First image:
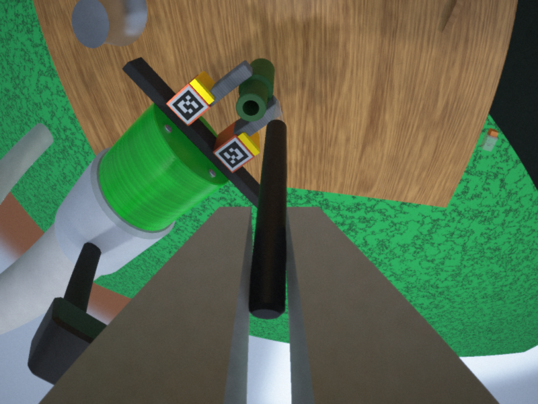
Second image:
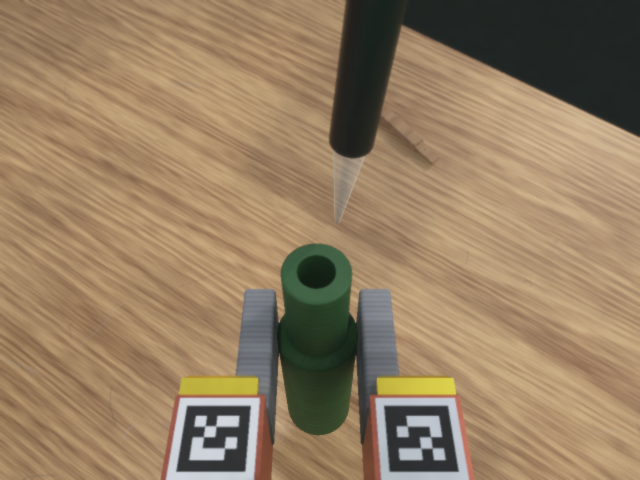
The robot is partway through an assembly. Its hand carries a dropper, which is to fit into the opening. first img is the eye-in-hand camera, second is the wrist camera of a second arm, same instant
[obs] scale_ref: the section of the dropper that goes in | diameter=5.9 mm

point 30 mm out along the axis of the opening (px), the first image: x=242, y=137
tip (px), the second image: x=337, y=220
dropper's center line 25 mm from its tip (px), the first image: x=276, y=129
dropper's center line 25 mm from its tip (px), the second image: x=351, y=138
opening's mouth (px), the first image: x=250, y=108
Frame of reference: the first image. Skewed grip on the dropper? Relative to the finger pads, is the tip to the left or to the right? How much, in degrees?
3° right
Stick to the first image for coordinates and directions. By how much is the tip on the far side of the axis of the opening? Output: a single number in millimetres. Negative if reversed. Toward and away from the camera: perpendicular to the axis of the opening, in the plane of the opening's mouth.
-5.5
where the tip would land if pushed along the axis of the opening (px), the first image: x=278, y=100
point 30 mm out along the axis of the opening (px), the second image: x=314, y=164
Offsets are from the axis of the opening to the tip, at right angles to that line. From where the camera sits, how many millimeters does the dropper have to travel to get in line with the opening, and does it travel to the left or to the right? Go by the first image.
11.5 mm, to the left
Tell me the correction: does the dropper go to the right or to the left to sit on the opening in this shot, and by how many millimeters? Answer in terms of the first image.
To the left, 11.5 millimeters
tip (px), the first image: x=278, y=100
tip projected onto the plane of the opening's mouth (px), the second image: x=337, y=221
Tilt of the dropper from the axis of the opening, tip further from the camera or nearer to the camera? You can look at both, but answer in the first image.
nearer
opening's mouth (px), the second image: x=316, y=271
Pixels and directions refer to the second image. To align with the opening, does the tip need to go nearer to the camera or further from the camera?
nearer
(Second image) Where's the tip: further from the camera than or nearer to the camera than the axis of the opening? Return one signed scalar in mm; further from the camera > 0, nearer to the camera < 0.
+12.1
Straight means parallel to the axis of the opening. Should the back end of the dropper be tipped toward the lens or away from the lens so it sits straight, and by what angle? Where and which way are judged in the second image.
Away from the lens, 4°
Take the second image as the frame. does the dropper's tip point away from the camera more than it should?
yes
